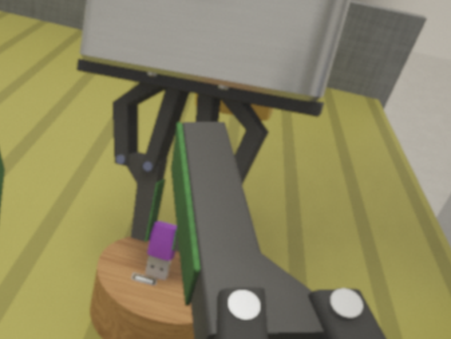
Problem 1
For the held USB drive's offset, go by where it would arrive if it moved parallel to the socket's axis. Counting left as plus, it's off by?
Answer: -6 mm
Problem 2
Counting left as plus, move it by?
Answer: 6 mm
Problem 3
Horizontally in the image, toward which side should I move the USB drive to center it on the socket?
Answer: The left.
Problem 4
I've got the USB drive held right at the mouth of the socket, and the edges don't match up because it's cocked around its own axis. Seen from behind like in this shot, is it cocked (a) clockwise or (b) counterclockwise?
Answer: a
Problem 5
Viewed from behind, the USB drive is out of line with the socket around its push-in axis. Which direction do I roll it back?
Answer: Counterclockwise
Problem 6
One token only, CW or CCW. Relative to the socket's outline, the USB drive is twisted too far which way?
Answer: CW
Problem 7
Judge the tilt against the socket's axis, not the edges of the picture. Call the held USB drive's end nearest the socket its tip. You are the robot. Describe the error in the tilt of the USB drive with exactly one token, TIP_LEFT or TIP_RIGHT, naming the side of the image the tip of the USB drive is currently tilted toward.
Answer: TIP_RIGHT
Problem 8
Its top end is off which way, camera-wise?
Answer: Away from the camera.
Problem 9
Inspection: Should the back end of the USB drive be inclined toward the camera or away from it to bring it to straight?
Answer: The back end should be inclined 16° toward the camera.
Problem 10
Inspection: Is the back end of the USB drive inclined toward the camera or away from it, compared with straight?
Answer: The back end is inclined 16° away from the camera.
